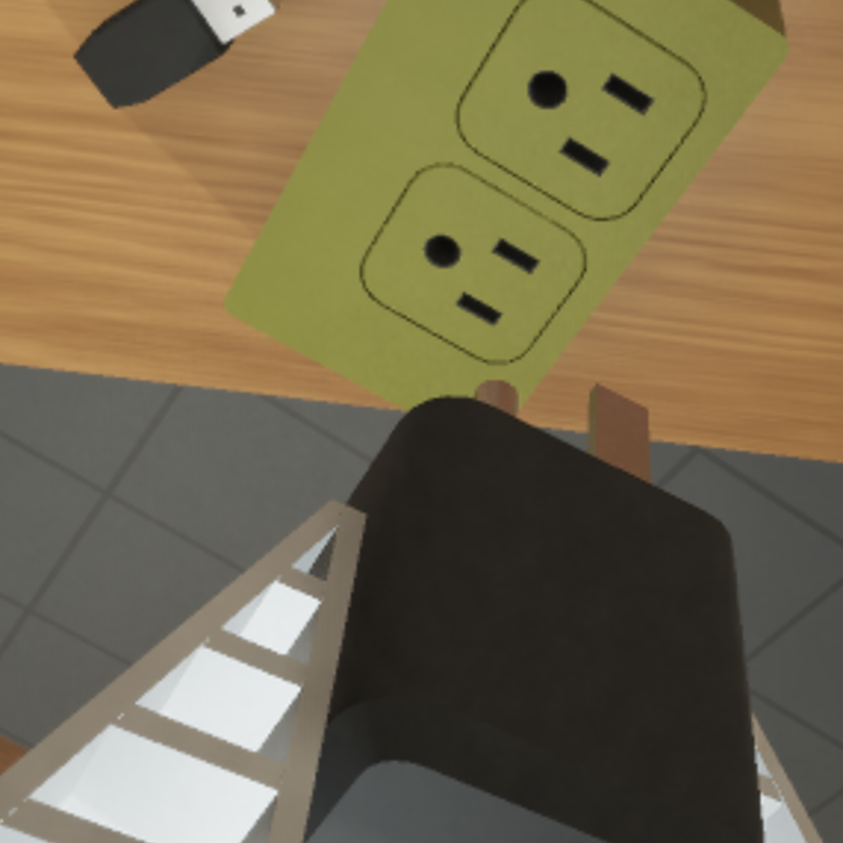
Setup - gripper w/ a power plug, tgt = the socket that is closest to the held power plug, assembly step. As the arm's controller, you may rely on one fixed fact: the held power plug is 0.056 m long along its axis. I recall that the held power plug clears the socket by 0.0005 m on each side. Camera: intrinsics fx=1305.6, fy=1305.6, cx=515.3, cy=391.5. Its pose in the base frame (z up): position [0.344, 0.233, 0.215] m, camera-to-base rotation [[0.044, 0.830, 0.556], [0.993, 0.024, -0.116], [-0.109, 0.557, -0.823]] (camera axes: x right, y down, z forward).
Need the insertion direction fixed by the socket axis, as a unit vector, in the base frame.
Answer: [0.00, 0.00, -1.00]
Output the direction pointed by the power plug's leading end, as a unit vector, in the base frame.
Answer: [-0.02, -0.04, -1.00]
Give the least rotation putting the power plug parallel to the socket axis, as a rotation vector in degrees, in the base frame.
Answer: [3, -1, 0]
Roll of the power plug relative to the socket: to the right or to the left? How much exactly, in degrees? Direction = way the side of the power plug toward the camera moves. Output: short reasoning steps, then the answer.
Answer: Across its leading end, its midline runs from [477, 385] to [611, 452]
Matched to the socket, that would run from [478, 384] to [610, 453]
So it's rolled about 1° to the left
Answer: 1° left
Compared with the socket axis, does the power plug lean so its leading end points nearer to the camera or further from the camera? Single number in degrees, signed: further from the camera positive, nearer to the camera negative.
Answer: -1
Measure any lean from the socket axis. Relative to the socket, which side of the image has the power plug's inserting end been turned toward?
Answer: Left
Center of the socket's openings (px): [578, 109]
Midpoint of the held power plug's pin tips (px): [545, 419]
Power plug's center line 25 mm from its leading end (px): [532, 584]
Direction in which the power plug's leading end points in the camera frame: [0.06, -0.58, 0.82]
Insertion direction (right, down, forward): [0.11, -0.56, 0.82]
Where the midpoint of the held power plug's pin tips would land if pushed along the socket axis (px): [593, 112]
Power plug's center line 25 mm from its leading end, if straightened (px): [520, 579]
